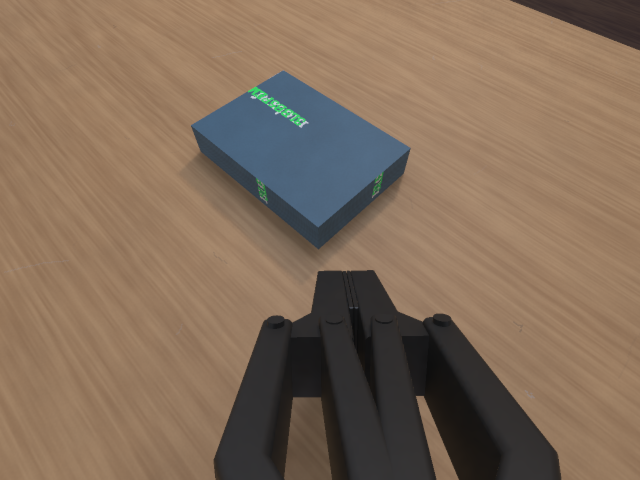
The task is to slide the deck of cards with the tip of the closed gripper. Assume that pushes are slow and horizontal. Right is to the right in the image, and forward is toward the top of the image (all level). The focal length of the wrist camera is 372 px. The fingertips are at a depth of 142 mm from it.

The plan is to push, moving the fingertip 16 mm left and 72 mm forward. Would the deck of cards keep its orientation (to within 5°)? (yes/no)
yes

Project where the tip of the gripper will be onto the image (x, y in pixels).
(308, 156)
